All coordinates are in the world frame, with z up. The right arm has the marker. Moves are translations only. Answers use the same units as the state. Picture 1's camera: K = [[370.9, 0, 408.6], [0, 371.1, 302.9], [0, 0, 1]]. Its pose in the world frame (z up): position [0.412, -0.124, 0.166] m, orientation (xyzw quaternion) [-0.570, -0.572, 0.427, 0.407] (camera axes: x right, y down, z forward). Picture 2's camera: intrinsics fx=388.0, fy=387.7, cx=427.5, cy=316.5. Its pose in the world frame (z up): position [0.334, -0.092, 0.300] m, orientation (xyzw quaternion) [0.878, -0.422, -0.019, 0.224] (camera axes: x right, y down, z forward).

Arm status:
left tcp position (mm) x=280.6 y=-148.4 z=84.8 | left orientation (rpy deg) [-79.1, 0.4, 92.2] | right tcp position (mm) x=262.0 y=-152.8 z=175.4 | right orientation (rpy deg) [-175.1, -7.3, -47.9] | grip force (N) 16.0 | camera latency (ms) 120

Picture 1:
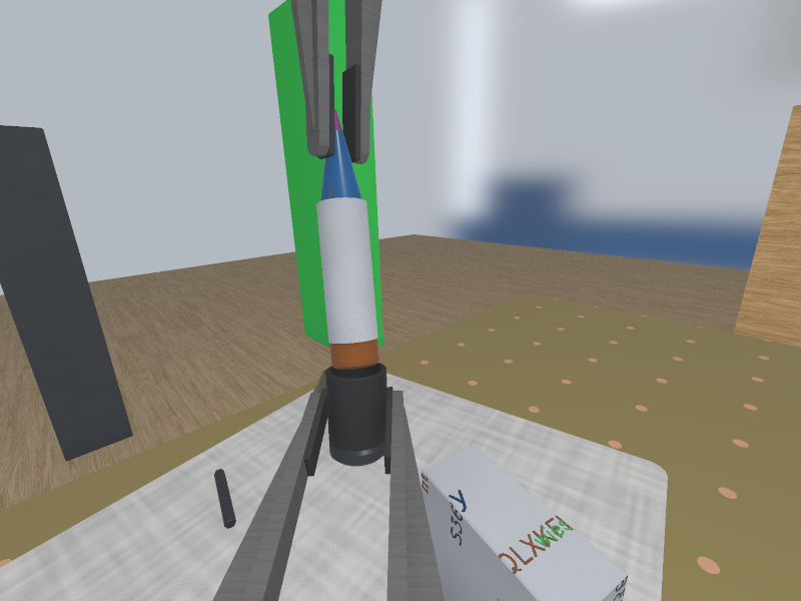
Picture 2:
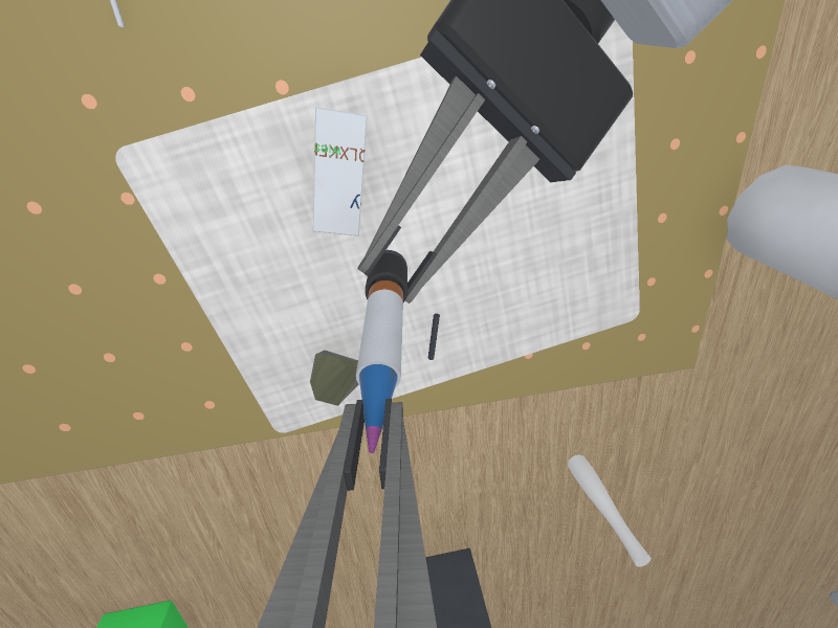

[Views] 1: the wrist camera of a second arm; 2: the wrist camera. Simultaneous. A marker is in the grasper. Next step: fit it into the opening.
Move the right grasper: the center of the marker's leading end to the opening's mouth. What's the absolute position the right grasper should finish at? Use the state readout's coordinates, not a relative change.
x=262.2 y=-152.8 z=173.5
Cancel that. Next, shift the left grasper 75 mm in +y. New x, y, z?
x=280.6 y=-73.4 z=84.8
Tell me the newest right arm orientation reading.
[-175.1, -7.3, -47.9]
